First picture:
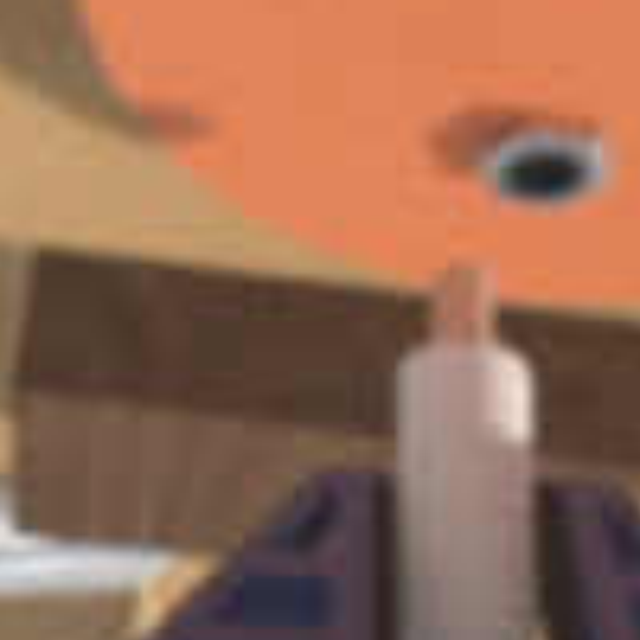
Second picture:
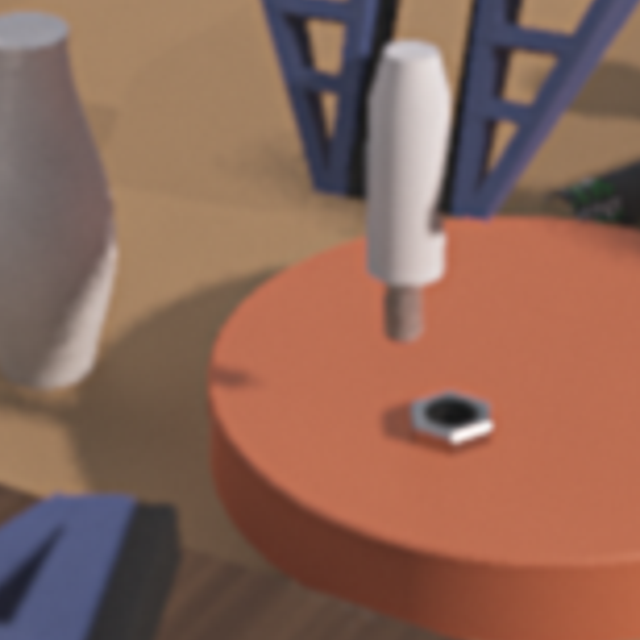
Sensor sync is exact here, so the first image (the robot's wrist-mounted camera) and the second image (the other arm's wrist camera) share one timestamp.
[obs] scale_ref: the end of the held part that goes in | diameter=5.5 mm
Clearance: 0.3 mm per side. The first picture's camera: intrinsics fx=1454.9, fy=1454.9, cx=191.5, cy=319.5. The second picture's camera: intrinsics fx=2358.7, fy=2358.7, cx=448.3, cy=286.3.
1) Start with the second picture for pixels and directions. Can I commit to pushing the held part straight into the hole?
No. Tilt the held part's back end 3.0° toward the viewer, pivoting on its tip. Move the held part 7.4 mm to the right and 2.3 mm toward the viewer. Then guide it straight in.
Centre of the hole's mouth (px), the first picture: (543, 176)
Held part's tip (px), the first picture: (460, 272)
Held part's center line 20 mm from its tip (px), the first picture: (463, 467)
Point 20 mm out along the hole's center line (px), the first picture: (551, 361)
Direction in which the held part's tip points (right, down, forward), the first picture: [0.09, -0.83, 0.55]
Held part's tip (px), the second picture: (401, 337)
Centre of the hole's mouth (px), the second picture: (451, 412)
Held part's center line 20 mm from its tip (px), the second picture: (406, 210)
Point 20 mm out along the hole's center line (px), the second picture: (454, 292)
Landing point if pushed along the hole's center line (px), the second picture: (400, 402)
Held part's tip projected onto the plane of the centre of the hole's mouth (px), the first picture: (460, 173)
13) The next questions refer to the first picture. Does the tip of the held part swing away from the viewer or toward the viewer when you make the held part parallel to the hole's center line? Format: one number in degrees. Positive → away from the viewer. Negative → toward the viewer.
-3.1
